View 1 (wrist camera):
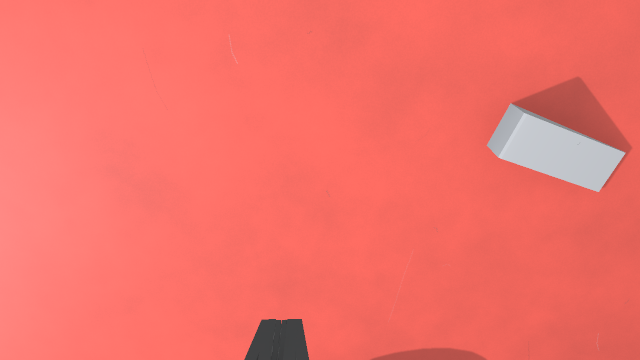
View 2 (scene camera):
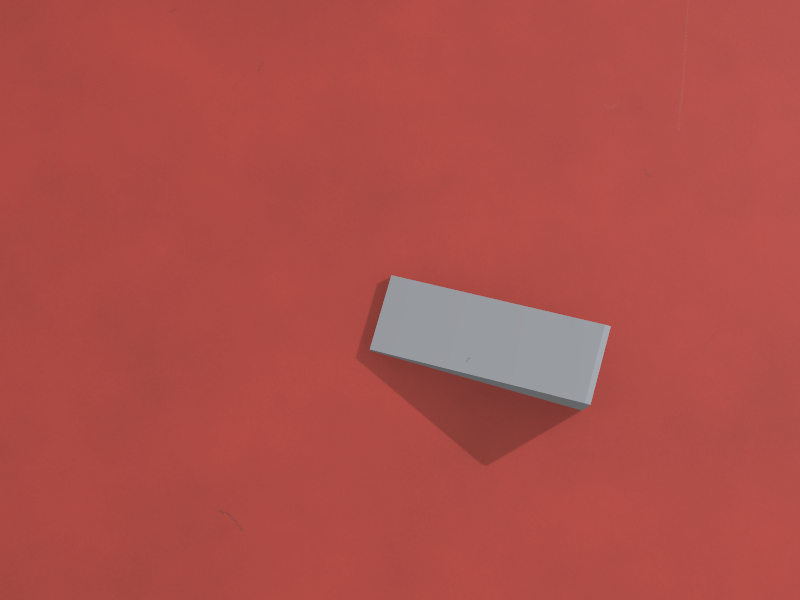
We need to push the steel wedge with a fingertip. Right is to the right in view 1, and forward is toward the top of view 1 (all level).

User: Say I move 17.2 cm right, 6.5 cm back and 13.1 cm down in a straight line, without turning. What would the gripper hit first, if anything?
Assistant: Nothing
